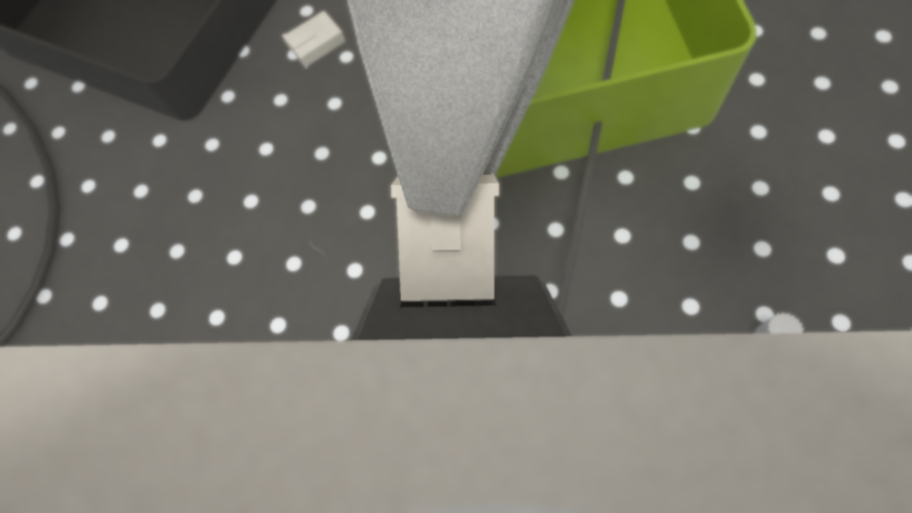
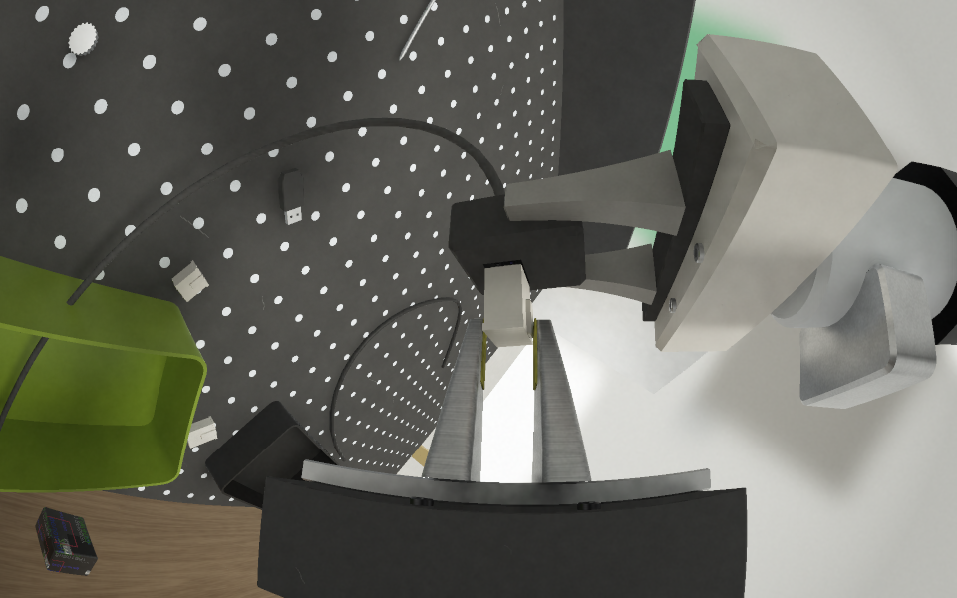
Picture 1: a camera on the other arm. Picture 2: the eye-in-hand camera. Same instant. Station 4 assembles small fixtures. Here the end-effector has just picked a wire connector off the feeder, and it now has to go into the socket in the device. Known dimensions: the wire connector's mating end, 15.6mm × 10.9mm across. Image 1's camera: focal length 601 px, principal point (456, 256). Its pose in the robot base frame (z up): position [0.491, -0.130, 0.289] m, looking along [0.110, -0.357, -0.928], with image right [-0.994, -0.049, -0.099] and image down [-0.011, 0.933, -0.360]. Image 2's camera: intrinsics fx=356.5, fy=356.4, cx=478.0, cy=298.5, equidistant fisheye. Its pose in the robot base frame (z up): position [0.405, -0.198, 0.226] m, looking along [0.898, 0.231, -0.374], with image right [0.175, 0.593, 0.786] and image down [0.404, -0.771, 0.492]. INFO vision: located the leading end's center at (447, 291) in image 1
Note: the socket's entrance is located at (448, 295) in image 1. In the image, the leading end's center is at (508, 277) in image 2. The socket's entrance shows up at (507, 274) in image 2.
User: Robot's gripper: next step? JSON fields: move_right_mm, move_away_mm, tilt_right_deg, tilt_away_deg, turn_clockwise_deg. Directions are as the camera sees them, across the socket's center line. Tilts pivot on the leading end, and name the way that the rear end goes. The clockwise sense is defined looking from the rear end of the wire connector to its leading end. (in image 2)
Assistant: {"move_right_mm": -0.2, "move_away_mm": 0.0, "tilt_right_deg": 0, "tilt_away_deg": 0, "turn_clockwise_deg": 0}
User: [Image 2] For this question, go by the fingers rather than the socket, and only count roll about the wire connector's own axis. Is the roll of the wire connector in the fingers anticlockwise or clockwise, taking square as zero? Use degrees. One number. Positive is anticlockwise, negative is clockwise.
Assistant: 12
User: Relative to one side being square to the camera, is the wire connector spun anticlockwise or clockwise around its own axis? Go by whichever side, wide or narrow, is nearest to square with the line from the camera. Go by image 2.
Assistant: Anticlockwise
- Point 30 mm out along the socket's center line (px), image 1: (444, 122)
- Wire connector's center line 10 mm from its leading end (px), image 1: (446, 235)
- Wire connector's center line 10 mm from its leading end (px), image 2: (509, 307)
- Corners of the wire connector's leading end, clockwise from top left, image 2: (485, 267), (521, 263), (529, 286), (497, 289)
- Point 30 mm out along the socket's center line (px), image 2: (508, 369)
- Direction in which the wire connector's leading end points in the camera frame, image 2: [0.02, -0.91, 0.41]
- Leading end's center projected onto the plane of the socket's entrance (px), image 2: (508, 274)
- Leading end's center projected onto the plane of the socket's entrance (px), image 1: (447, 296)
